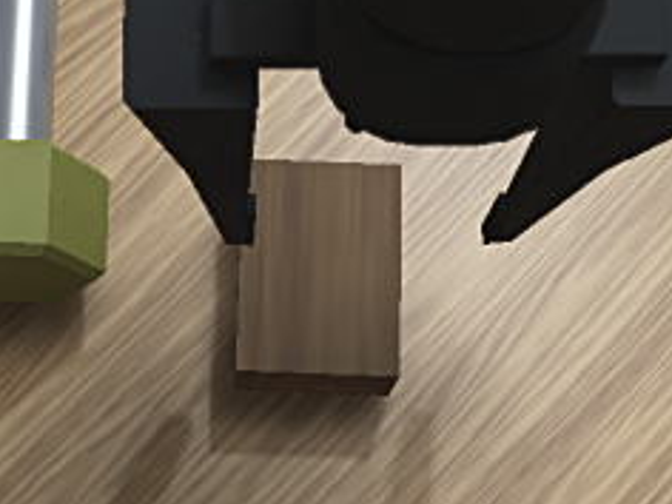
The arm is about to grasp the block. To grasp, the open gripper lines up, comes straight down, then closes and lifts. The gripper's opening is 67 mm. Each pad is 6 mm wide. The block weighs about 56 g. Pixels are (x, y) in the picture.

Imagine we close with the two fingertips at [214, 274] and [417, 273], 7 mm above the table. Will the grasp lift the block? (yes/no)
yes
